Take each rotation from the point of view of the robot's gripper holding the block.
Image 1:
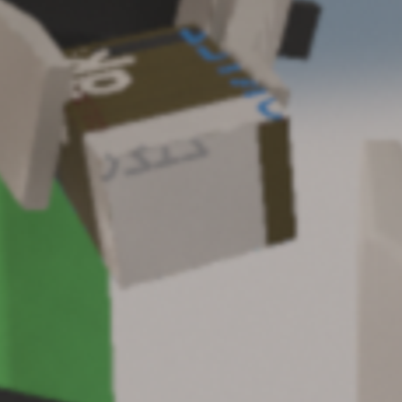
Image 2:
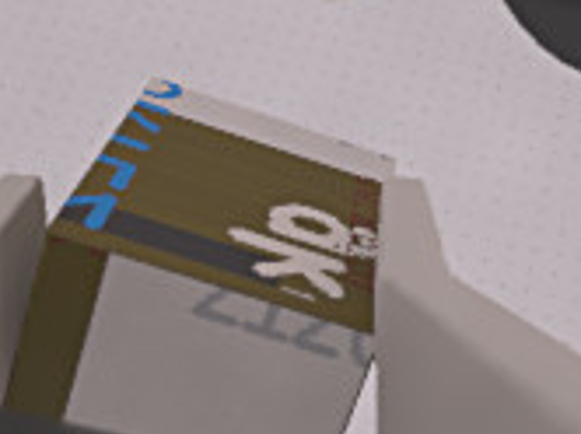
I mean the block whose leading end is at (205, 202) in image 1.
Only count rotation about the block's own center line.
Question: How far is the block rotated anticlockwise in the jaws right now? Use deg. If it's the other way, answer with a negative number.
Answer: -19

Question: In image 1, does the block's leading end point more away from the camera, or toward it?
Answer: toward

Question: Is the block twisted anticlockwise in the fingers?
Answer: no

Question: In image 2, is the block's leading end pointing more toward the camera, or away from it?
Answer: away
